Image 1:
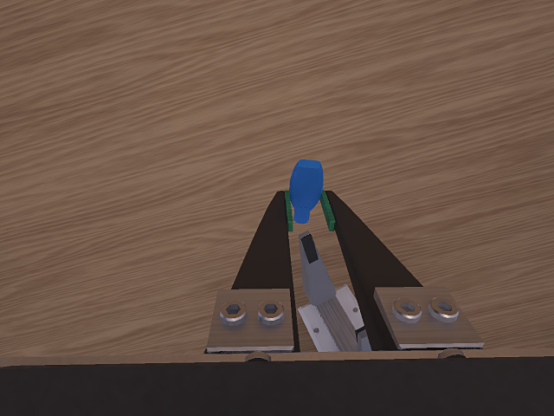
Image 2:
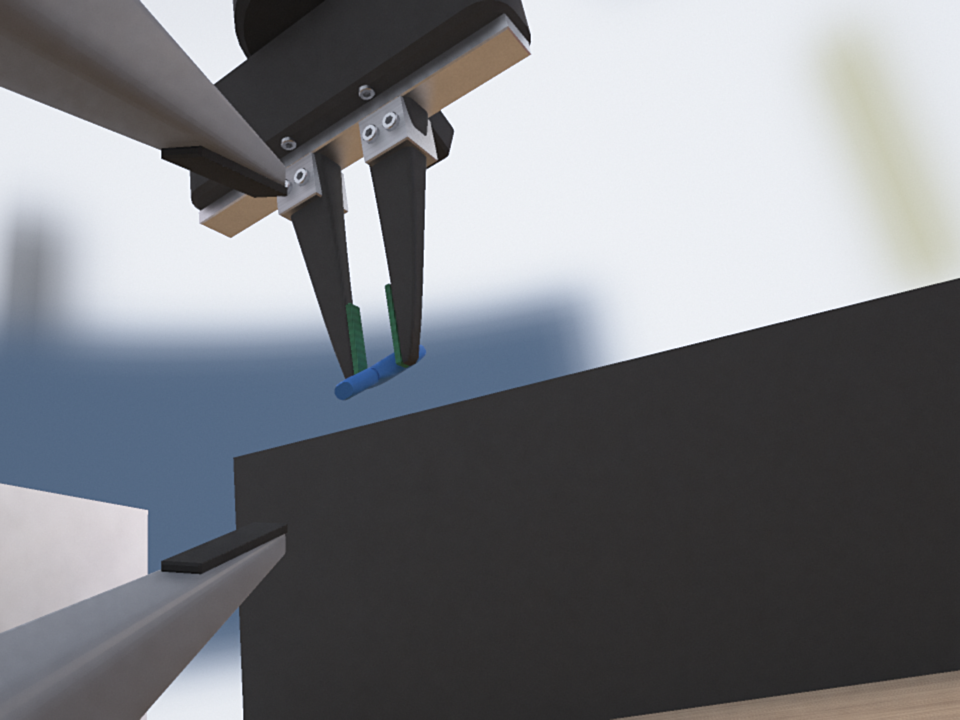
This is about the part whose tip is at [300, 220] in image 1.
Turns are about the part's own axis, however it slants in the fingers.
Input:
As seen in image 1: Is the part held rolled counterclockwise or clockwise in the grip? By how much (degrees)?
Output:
6.8 deg clockwise
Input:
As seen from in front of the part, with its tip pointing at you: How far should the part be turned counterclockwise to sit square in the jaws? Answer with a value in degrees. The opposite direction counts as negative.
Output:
-6.8
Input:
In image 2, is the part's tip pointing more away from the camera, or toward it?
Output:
Toward
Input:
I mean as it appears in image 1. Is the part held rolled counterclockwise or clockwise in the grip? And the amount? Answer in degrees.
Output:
6.8 deg clockwise
